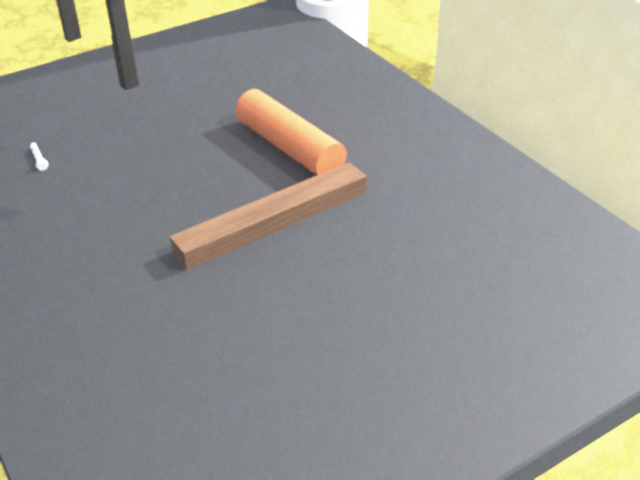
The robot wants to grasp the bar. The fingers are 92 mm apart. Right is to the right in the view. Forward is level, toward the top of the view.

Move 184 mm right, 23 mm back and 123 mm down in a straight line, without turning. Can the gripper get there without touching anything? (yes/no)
yes
